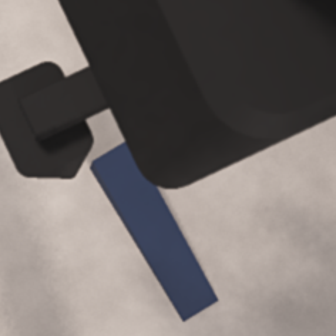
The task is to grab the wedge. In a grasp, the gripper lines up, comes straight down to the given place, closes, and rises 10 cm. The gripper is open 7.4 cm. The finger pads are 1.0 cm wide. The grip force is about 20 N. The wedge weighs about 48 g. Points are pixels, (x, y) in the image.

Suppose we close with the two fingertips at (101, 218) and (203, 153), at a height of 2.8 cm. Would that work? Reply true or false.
false
